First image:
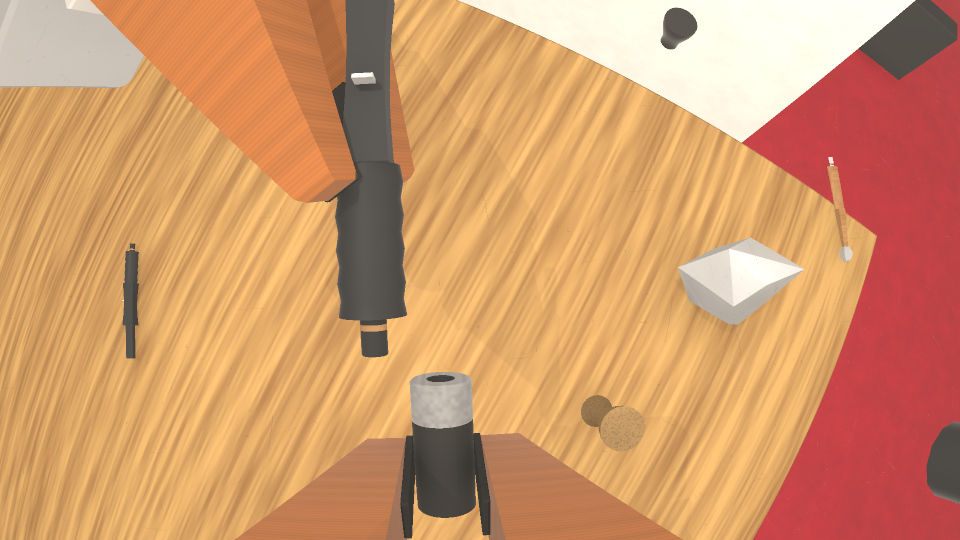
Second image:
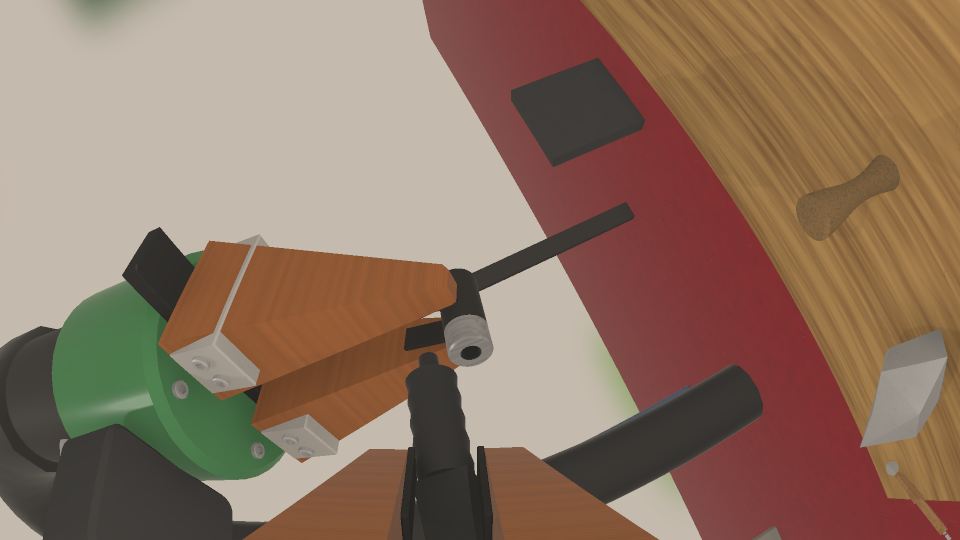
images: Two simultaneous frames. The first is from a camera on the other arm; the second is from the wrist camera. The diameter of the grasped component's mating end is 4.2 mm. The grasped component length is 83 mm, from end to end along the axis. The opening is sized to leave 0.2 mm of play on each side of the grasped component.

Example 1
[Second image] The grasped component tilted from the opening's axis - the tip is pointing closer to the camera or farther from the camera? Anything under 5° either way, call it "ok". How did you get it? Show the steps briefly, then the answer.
If it were straight, the grasped component would be seen about 50° from end-on
It's seen about 50° from end-on
Its rear end leans 50 - 50 = 0°
Answer: ok
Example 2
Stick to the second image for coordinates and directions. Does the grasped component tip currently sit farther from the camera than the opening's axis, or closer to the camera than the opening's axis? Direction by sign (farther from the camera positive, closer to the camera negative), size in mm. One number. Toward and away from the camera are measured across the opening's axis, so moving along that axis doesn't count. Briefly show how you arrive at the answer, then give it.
The second image: tip at [428, 358], opening at [471, 352]
The first image: tip at [375, 354], opening at [440, 378]
Let g be the gap along the axis, d the offset away from the second image's camera, and s the offset to the right in the second image
s ≈ -9.4 mm
In the second image it looks -0.8 mm out along the axis: 0.76 g + 0.64 d + 0.03 s = -0.8
In the first image it looks -10.0 mm across the axis (right is positive): 0.96 d + 0.29 s = -10.0
Solving: g = 5.7 mm, d = -7.6 mm
Answer: -7.6
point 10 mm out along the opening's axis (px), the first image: [438, 320]
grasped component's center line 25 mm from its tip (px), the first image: [369, 192]
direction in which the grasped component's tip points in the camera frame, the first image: [0.03, 1.00, 0.03]
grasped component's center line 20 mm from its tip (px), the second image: [440, 439]
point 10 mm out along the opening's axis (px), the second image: [478, 387]
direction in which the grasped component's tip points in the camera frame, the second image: [-0.17, -0.63, 0.76]
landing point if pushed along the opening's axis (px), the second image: [425, 338]
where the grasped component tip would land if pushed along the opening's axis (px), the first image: [377, 390]
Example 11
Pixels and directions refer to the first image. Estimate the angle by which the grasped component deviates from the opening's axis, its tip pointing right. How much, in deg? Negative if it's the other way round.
0
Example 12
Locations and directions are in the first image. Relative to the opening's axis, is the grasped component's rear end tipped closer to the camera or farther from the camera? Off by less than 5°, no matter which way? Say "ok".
ok
